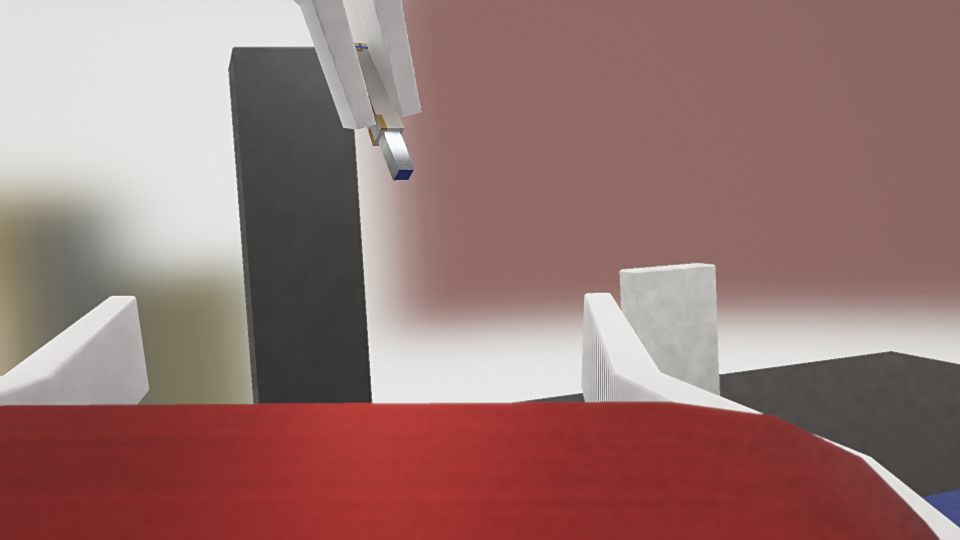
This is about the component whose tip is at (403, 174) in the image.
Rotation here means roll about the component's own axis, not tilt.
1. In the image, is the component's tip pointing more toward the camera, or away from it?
Toward

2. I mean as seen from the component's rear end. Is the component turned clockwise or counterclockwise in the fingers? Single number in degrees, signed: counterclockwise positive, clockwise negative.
19

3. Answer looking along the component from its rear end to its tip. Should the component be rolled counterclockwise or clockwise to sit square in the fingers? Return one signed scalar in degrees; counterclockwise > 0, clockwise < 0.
-19
